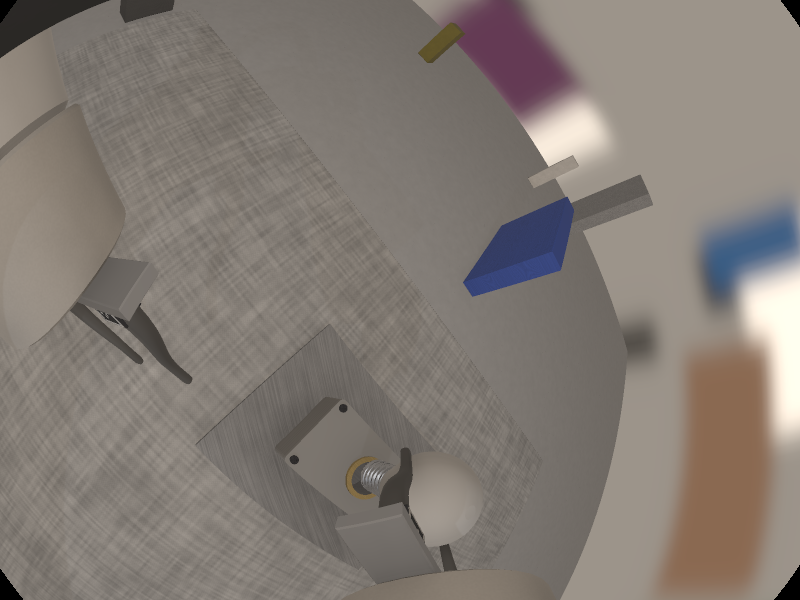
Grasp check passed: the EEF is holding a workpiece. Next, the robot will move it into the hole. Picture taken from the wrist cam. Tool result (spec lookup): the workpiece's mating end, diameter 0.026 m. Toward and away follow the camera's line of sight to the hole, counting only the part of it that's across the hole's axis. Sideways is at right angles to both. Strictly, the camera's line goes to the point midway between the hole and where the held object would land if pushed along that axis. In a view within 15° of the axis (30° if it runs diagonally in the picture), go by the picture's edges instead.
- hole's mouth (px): [367, 478]
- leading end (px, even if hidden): [374, 475]
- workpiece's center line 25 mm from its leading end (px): [395, 484]
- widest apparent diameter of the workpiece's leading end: 31 px
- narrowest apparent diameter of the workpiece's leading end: 26 px
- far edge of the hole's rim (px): [380, 484]
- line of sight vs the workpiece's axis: 37°
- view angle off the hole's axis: 35°
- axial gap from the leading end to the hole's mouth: 4 mm
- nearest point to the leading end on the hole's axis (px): [370, 479]
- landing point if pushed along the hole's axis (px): [372, 474]
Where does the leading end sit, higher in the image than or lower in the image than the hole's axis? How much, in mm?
5 mm higher
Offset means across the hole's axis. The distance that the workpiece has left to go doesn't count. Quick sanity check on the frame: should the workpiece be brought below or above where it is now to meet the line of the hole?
Below
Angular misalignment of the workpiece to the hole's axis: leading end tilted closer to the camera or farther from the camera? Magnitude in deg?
1° closer
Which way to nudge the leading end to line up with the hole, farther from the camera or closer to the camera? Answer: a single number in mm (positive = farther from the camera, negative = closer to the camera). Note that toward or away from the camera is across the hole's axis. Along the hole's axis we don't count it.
-1
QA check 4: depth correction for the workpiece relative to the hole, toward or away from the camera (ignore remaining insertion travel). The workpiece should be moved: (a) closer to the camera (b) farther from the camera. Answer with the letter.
a
